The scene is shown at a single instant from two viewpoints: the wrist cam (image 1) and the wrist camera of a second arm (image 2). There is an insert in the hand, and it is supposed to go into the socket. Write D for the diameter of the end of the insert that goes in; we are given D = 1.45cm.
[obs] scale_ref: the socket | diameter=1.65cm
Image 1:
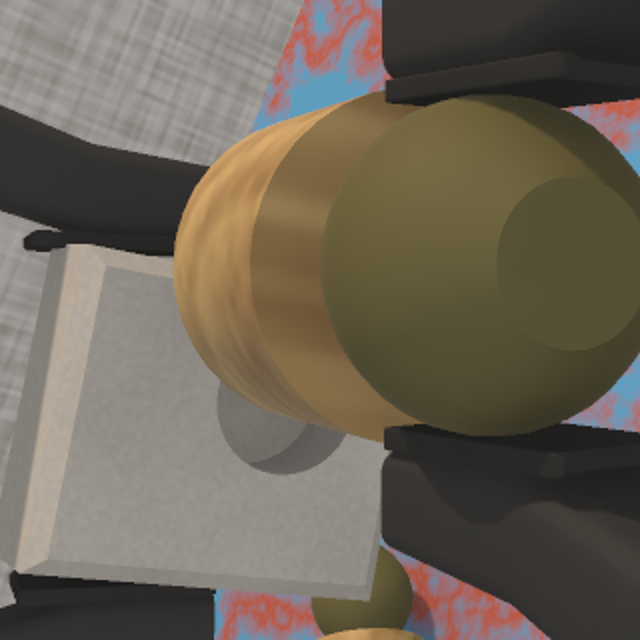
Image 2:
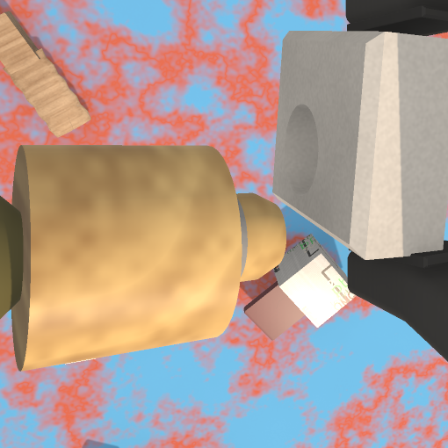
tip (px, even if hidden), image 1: (290, 269)
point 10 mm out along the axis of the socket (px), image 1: (325, 408)
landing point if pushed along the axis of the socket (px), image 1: (269, 269)
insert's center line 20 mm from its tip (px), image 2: (151, 244)
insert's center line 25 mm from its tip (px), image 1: (373, 267)
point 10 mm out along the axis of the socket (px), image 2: (245, 149)
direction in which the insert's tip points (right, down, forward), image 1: [-0.46, 0.01, 0.89]
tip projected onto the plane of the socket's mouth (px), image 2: (304, 232)
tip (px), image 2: (272, 234)
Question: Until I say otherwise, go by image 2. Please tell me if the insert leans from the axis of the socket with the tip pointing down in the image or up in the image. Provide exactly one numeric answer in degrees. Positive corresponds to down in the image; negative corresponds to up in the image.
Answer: -1
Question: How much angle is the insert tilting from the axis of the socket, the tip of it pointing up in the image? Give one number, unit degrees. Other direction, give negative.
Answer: 1
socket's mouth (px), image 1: (288, 400)
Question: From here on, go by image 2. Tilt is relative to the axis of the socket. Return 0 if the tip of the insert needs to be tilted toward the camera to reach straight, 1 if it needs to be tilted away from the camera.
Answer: 0
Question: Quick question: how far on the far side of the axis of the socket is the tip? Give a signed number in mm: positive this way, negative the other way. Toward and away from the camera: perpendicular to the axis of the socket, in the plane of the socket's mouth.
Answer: -1.7
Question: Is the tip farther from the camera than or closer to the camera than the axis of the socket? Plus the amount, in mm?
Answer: 1.7 mm closer
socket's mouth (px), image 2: (300, 149)
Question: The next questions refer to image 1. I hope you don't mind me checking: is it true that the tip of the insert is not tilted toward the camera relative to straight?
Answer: Yes
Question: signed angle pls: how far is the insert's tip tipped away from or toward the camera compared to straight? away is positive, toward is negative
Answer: +5°
